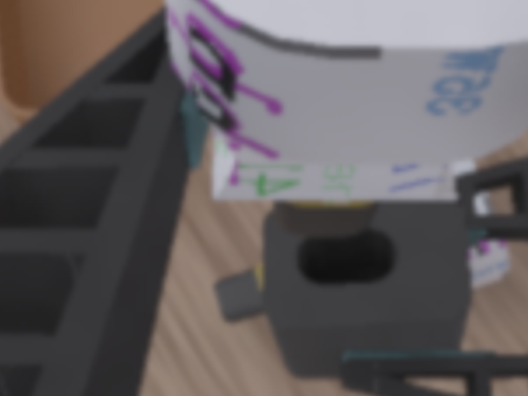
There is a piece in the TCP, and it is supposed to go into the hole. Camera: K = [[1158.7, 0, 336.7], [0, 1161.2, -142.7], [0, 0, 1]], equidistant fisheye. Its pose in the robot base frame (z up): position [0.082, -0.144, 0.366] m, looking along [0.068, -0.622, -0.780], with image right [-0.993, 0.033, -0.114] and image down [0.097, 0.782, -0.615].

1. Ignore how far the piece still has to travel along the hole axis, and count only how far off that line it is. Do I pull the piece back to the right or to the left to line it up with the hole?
right
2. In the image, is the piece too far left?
Yes
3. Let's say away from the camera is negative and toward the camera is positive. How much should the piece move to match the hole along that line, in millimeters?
-1 mm
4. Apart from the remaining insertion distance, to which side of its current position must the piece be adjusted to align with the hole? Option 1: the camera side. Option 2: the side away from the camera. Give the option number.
2
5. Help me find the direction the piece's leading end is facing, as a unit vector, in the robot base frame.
[0.19, 0.00, -0.98]
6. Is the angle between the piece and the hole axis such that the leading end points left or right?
left
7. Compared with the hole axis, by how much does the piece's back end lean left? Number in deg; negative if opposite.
-7
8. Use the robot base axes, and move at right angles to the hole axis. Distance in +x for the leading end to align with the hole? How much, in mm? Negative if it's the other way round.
-3
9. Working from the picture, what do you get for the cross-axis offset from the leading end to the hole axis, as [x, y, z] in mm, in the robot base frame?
[-2.8, -1.6, -0.2]
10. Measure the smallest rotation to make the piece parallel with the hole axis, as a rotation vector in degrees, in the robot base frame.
[0, 7, 0]
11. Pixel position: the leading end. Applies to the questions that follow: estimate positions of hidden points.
[322, 215]
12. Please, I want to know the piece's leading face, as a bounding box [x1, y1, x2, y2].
[280, 195, 364, 236]
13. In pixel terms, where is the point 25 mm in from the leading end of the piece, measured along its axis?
[335, 151]
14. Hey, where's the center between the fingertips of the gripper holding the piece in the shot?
[383, 10]
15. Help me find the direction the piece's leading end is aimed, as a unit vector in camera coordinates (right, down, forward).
[-0.08, 0.62, 0.78]
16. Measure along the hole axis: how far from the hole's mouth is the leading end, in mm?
26 mm
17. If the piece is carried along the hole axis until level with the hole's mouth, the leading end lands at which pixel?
[330, 266]
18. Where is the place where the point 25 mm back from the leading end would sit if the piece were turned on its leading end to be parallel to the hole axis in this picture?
[313, 151]
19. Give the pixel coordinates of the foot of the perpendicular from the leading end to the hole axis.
[340, 205]
